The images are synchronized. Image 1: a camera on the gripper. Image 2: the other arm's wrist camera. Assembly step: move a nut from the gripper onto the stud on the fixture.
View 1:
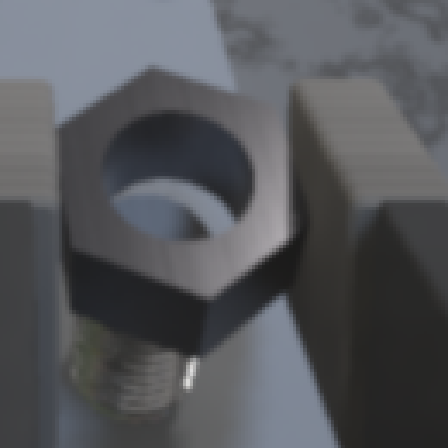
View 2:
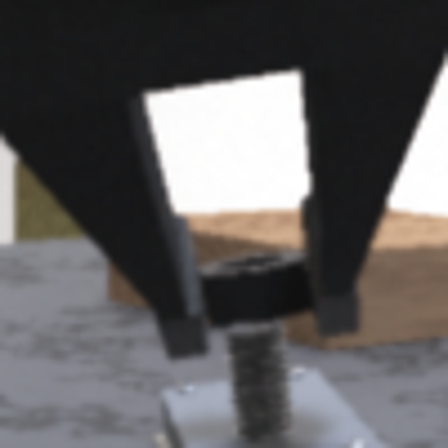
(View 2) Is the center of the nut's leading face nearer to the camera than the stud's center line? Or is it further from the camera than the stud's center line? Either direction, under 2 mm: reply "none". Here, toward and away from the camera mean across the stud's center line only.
none

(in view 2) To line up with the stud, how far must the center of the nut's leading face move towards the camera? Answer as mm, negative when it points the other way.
-0.4

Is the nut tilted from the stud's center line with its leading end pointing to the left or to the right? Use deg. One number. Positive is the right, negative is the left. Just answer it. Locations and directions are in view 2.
+2.2
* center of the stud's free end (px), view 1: (151, 248)
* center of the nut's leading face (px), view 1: (169, 241)
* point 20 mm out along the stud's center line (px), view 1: (177, 108)
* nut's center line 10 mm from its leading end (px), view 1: (178, 174)
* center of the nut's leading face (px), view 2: (259, 315)
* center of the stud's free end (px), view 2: (253, 324)
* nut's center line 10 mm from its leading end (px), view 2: (251, 263)
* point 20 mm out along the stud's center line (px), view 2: (241, 219)
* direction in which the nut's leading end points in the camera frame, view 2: [0.15, 0.98, 0.12]
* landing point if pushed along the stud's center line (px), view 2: (260, 324)
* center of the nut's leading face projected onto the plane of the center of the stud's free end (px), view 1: (167, 252)
